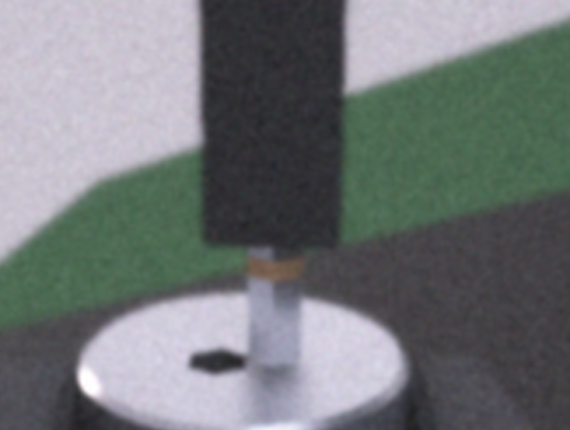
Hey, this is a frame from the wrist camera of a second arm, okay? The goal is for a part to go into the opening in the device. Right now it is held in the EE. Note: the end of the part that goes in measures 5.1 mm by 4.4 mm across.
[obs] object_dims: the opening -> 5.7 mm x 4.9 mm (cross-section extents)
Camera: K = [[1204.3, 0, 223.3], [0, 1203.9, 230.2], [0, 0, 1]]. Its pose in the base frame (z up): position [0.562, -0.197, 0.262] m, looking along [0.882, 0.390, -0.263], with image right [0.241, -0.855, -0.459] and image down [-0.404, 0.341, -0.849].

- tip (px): x=275, y=355
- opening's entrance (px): x=218, y=361
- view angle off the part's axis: 65 deg
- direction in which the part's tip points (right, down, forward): [0.01, 0.95, 0.32]

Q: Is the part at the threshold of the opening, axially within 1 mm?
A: yes
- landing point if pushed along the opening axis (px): x=275, y=362

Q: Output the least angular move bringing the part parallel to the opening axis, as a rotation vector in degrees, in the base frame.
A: [0, 0, 0]

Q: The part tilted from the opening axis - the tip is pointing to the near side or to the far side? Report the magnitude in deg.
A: 0 deg

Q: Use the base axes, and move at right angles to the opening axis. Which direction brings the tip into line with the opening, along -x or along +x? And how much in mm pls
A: 1.0 mm -x

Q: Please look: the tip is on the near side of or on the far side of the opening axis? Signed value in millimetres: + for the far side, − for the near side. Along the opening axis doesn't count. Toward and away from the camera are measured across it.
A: -0.1

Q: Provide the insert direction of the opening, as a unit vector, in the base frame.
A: [-0.10, 0.44, -0.89]

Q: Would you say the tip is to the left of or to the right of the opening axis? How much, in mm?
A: 4.8 mm right

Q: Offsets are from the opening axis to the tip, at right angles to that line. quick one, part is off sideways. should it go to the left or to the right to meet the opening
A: to the left
